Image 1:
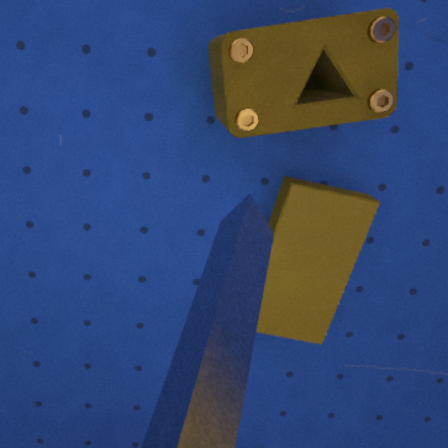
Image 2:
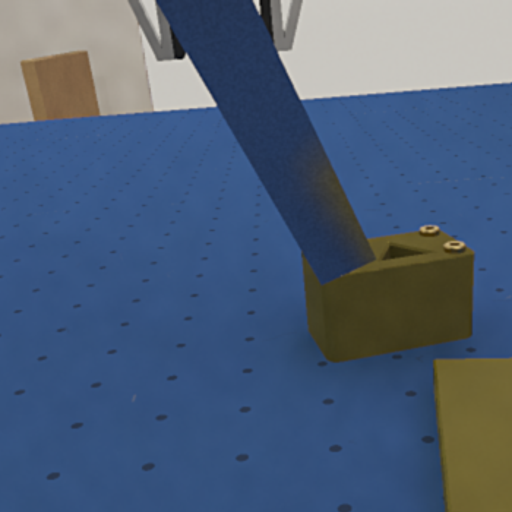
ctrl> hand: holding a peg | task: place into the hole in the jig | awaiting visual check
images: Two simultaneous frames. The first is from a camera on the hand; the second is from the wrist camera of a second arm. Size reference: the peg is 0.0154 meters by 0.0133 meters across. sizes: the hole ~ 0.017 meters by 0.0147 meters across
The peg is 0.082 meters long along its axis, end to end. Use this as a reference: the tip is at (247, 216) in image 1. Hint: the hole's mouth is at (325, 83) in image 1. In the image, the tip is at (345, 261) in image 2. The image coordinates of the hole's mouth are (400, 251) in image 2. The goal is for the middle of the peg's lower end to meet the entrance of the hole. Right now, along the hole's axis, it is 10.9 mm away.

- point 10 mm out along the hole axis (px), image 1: (342, 86)
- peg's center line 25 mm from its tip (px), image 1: (227, 291)
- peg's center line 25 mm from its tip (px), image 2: (306, 188)
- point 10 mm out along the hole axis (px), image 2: (400, 220)
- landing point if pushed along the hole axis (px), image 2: (347, 301)
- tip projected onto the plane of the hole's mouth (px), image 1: (239, 201)
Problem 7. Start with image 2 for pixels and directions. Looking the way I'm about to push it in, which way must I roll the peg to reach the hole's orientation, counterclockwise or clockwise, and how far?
Counterclockwise, 8°.
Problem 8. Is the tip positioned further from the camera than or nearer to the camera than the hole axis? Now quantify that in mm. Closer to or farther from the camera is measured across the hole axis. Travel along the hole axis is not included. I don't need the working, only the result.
39.4 mm nearer
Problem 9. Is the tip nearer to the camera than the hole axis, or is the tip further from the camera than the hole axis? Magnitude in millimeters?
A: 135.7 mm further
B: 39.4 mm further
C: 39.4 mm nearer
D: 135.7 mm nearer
C
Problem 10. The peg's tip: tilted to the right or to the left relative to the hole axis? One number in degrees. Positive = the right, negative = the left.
+17
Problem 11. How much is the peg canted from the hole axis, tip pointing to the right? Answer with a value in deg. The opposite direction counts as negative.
+17
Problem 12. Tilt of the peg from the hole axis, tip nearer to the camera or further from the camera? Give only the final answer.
further
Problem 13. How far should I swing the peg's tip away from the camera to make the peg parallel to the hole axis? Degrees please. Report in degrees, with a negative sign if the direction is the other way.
-25
